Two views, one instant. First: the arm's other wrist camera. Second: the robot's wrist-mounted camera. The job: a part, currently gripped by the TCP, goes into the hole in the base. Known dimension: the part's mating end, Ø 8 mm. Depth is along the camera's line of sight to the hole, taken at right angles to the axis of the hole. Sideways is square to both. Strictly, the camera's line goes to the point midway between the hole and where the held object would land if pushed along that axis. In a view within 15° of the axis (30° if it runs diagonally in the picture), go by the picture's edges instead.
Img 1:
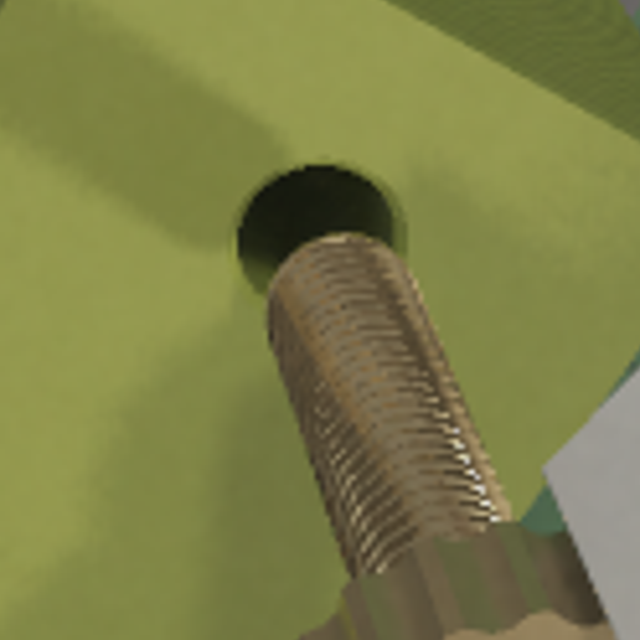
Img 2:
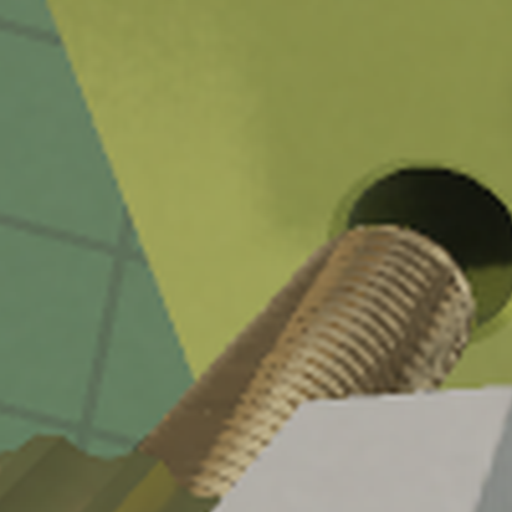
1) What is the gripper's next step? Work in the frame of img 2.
It's lined up and straight, so push it straight in.
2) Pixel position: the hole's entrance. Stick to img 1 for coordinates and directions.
(317, 244)
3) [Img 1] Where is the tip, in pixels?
(339, 303)
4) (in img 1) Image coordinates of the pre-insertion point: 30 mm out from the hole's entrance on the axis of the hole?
(412, 499)
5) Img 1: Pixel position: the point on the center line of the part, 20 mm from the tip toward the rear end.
(404, 477)
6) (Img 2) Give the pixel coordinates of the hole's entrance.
(430, 254)
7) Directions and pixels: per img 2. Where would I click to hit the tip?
(389, 304)
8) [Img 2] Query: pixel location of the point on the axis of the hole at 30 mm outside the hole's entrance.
(245, 477)
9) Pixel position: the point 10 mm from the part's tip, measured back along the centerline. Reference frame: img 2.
(329, 376)
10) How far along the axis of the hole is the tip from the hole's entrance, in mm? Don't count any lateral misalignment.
7.6 mm
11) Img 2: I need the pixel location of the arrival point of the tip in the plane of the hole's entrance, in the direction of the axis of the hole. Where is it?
(430, 254)
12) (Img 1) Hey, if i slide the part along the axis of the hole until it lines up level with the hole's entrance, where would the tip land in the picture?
(317, 244)
